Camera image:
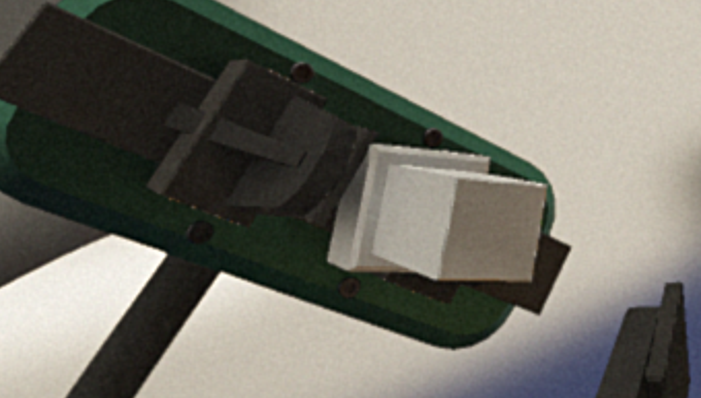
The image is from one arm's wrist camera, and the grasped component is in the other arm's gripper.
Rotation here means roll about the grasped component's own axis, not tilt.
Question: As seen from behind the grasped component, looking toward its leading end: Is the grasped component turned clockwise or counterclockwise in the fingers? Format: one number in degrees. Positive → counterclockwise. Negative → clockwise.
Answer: -19.0

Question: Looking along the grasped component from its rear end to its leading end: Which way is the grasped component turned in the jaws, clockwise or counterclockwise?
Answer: clockwise

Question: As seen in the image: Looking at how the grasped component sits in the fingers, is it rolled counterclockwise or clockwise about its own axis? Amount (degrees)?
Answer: counterclockwise, 19.0 degrees
